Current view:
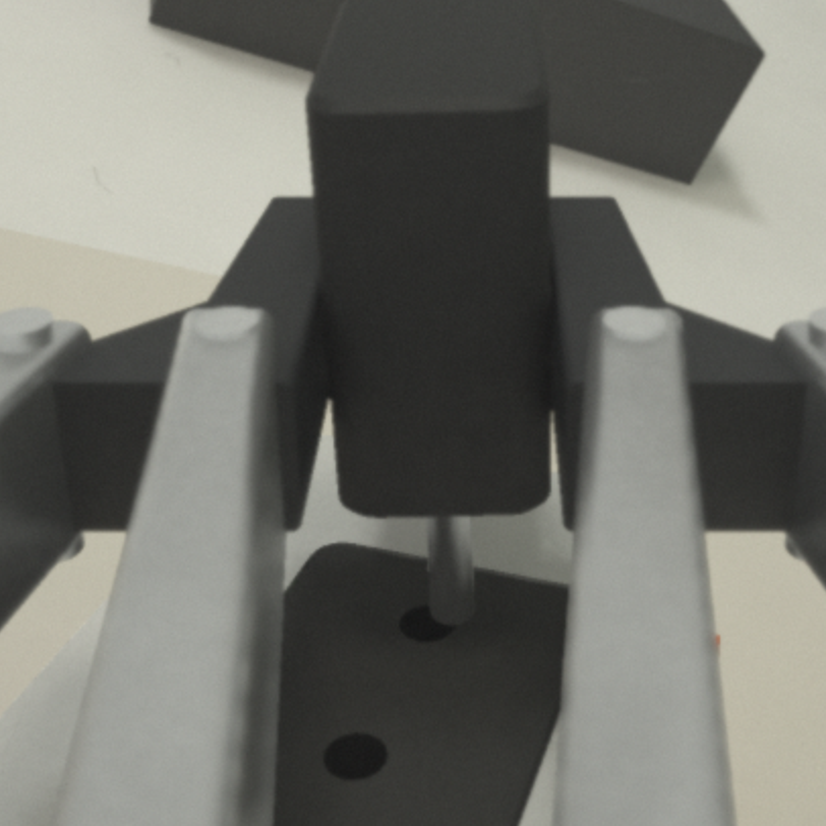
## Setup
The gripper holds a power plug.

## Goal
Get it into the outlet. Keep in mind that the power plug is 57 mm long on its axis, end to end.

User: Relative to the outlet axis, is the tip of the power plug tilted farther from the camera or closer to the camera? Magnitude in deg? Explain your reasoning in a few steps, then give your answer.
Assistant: If it were straight, the power plug would be seen about 54° from end-on
It's seen about 53° from end-on
Its tail end leans 54 - 53 = 1° closer to the camera, so its tip points farther from the camera
Answer: farther, 1°
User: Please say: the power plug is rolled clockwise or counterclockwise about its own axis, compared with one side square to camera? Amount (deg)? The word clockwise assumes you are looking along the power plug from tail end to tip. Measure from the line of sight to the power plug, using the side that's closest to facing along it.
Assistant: clockwise, 3°
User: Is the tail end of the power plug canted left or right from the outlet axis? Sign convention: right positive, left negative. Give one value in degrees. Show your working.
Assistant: Tip at (454, 555)
50 mm back along its center line: (436, 107)
If it were straight, that would be at (450, 102)
The difference has a component of 14.6 px left
At about 10.97 px/mm, that's 14.6 / 10.97 = 1.3 mm
Its tail end leans asin(1.3 / 50) = 1° that way, so its tip points right
Answer: -1
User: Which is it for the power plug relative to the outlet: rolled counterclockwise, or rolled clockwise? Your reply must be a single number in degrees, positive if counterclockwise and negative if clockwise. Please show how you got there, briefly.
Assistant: Across its tip, its midline runs from (435, 555) to (474, 554)
Matched to the outlet, that would run from (436, 551) to (473, 558)
So it's rolled about 17° counterclockwise
Answer: 17
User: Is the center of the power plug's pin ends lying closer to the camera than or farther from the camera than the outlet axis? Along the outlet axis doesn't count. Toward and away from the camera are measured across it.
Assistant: farther
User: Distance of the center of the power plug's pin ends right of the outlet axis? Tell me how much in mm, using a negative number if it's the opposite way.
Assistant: 6.4
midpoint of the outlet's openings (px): (393, 685)
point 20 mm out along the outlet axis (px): (387, 507)
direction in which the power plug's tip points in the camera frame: [0.03, 0.91, 0.42]
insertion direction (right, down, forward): [0.00, 0.92, 0.40]
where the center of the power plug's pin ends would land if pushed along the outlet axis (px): (454, 571)
